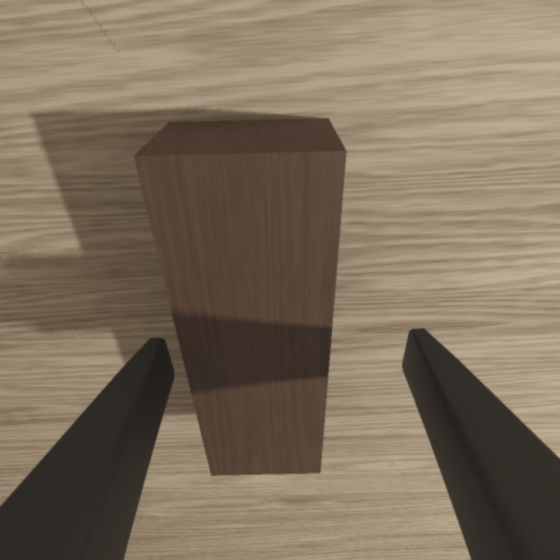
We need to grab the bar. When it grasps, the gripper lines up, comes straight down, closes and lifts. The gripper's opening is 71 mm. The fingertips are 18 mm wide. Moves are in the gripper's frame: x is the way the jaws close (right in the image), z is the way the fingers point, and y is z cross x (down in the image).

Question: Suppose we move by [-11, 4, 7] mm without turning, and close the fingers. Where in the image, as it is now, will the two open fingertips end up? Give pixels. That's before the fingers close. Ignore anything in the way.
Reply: [143, 349] and [361, 342]

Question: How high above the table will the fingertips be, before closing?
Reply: 22 mm

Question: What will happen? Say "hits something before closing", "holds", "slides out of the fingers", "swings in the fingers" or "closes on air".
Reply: holds

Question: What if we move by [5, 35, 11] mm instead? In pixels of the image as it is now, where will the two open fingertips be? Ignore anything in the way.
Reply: [209, 399] and [396, 393]

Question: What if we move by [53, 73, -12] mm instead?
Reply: [337, 507] and [522, 502]
